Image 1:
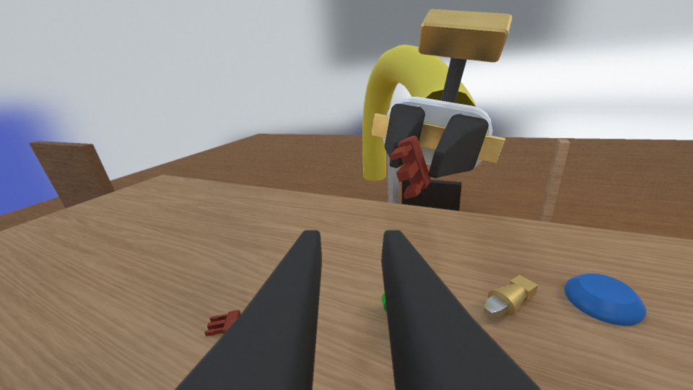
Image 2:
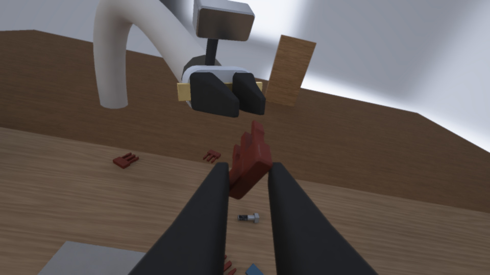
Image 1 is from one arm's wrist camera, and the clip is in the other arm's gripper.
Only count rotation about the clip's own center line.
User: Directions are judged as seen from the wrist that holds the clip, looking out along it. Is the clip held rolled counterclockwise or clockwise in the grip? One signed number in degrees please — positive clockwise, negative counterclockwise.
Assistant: 31.5

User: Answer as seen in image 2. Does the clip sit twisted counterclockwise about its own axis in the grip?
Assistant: no

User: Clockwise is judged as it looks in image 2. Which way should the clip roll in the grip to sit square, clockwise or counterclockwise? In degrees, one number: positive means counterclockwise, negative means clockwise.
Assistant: 31.5

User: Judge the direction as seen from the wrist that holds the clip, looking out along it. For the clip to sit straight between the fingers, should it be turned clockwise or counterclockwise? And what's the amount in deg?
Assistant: 31.5° counterclockwise
